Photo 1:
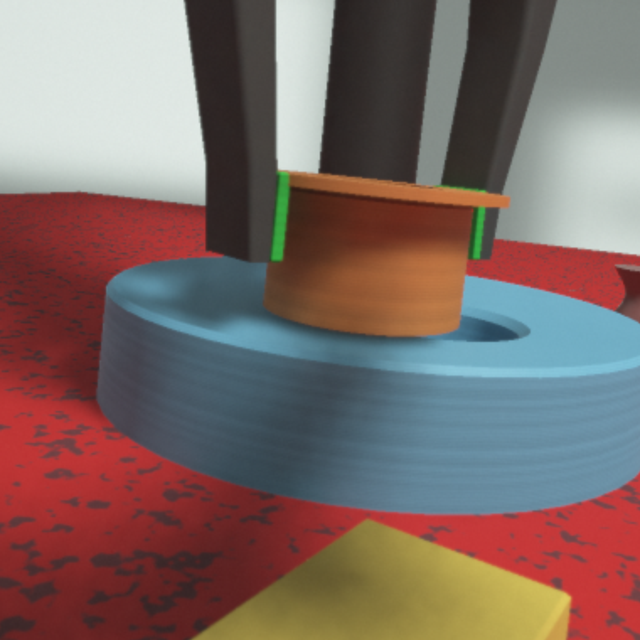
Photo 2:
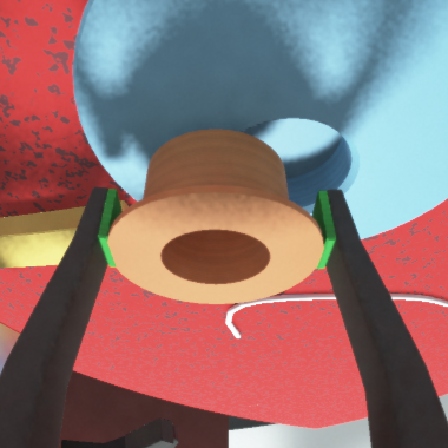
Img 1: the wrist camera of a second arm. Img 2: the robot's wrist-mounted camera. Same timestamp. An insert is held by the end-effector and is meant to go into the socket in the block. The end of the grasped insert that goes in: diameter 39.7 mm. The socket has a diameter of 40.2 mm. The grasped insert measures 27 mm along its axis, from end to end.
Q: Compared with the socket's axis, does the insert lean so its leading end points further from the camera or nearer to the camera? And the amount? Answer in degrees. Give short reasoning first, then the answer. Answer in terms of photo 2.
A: Leading end at [216, 179]
20 mm back along its center line: [215, 238]
If it were straight, that would be at [215, 237]
The difference has a component of 0.3 px further from the camera
At about 2.15 px/mm, that's 0.3 / 2.15 = 0.1 mm
Its tail end leans asin(0.1 / 20) = 0° that way
So: 0°
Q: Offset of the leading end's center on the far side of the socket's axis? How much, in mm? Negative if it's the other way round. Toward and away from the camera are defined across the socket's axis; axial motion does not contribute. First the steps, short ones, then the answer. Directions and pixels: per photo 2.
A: Photo 2: leading end at [216, 179], socket at [286, 174]
Photo 1: leading end at [361, 311], socket at [428, 316]
Let g be the gap along the axis, d the offset away from photo 2's camera, and s the offset to the right in photo 2
s ≈ -20.3 mm
In photo 2 it looks -1.3 mm out along the axis: 0.75 g + 0.66 d + 0.07 s = -1.3
In photo 1 it looks -0.7 mm out along the axis: 0.98 g - 0.11 d + 0.15 s = -0.7
Solving: g = 2.1 mm, d = -2.2 mm
So: -2.2
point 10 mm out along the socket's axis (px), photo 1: [433, 272]
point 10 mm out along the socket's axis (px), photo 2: [289, 201]
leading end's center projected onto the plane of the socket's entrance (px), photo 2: [216, 174]
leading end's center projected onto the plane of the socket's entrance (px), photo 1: [360, 322]
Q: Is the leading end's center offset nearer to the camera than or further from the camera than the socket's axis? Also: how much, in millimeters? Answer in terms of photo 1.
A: 14.6 mm nearer
